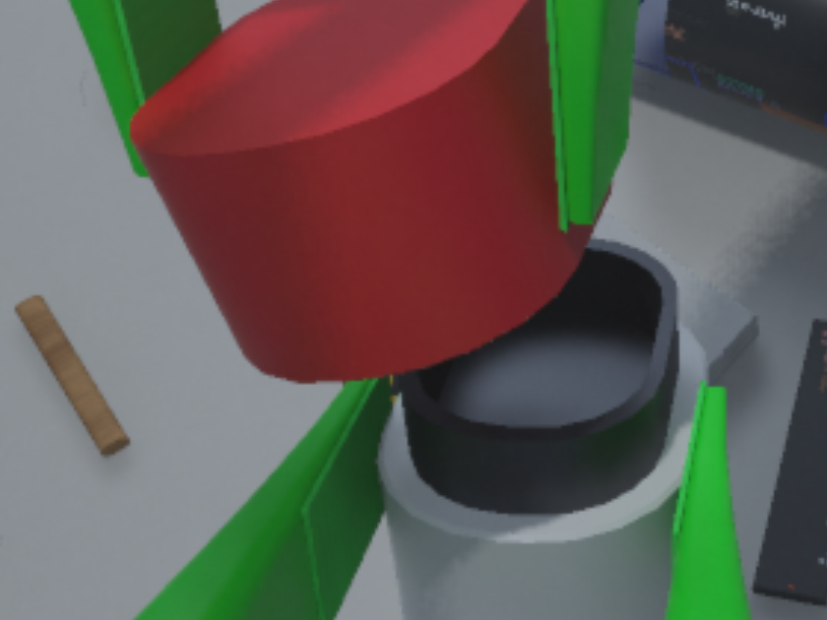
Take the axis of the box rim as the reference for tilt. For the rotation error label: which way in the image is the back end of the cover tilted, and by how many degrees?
Left, 14°
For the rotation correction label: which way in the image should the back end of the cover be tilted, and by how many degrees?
Right, 14°
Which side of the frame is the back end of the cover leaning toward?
Left
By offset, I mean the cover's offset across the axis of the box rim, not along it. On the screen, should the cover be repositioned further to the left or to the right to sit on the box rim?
It should be repositioned further to the right.
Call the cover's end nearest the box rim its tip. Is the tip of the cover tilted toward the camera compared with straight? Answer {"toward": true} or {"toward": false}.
{"toward": true}
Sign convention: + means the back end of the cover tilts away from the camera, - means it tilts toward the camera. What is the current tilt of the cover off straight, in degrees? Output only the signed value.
+6
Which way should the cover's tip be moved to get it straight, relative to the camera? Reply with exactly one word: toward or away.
away
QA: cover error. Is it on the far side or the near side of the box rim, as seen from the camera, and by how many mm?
Near side, 6.4 mm
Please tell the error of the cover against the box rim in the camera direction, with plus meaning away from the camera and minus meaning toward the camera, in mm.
-6.4 mm
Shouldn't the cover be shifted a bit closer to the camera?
No
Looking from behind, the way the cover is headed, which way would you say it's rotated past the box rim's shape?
Clockwise.
